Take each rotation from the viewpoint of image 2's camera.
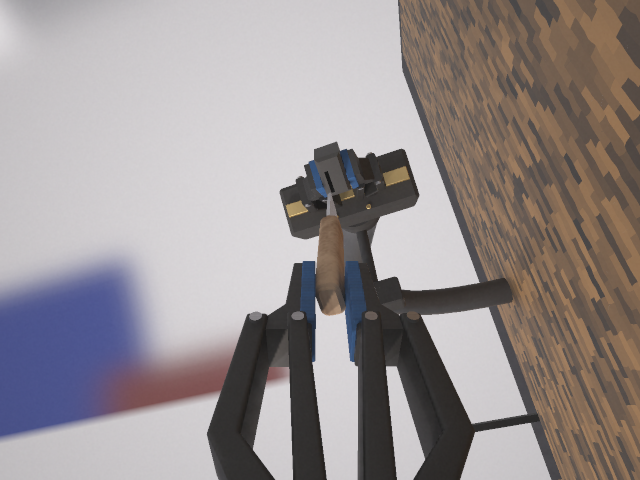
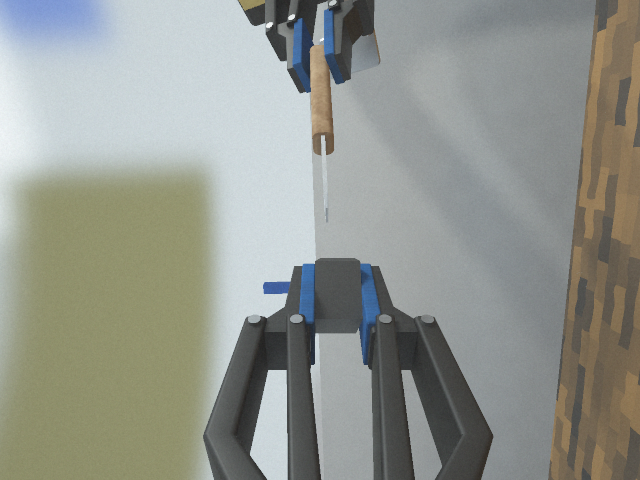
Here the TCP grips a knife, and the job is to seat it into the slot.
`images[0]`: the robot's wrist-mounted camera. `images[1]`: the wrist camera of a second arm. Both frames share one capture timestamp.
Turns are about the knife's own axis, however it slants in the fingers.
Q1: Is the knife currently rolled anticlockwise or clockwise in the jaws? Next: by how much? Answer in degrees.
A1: clockwise, 17.0°
